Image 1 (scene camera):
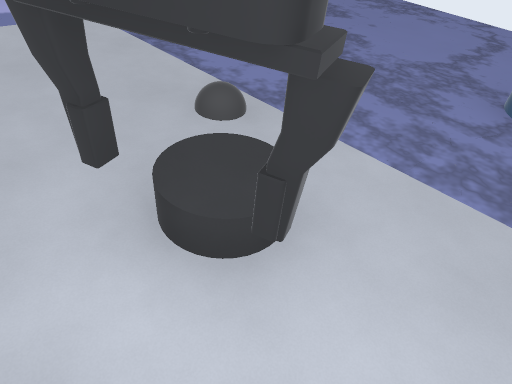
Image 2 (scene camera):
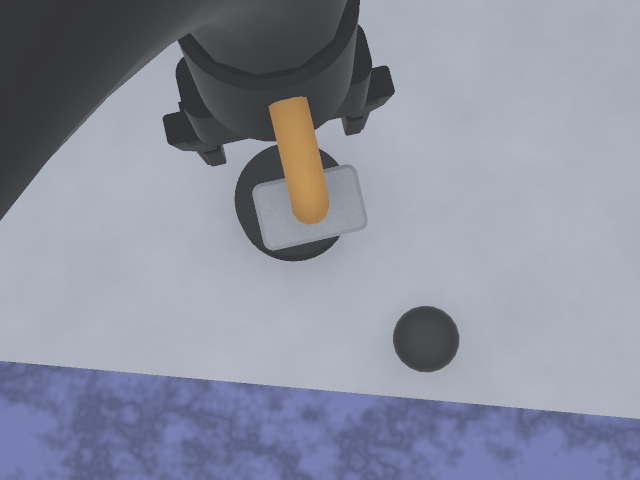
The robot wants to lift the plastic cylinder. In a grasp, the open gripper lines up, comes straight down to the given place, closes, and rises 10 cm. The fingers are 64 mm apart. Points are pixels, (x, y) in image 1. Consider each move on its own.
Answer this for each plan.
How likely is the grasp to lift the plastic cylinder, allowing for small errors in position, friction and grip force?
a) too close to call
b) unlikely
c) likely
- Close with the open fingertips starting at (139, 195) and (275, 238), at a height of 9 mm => a
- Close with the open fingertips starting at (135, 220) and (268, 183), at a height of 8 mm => b
